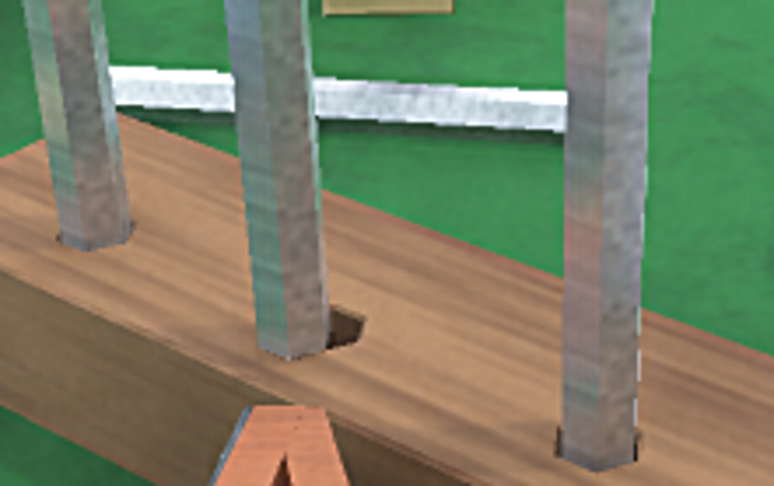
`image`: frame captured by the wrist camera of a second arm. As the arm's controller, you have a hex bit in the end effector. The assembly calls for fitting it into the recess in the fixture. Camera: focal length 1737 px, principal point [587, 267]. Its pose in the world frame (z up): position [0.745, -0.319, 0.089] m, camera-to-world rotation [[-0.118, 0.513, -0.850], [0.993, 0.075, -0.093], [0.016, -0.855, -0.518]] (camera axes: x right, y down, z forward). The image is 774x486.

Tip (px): [295, 341]
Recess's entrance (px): [325, 327]
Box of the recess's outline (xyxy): [287, 306, 362, 348]
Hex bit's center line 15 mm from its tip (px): [280, 166]
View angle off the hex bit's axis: 57°
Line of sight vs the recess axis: 57°
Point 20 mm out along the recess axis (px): [307, 91]
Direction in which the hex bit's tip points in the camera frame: [-0.02, 0.85, 0.52]

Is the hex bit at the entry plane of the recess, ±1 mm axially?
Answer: Yes
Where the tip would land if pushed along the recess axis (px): [295, 343]

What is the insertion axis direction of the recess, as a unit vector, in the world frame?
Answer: [0.00, 0.00, -1.00]

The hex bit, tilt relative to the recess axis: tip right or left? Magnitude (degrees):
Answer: 0°

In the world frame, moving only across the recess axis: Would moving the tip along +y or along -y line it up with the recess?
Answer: +y

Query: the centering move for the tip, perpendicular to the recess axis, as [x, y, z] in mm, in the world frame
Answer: [-2.5, 1.7, 0.0]

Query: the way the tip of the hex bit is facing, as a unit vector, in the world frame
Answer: [0.00, 0.00, -1.00]

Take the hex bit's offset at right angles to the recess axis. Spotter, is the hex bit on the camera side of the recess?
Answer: Yes

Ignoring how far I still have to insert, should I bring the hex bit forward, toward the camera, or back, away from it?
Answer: I should bring it back.

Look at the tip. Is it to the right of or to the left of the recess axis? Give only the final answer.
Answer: Left

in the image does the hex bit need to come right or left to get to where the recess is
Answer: right

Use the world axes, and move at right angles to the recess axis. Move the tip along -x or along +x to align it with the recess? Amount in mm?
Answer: 2.5 mm -x
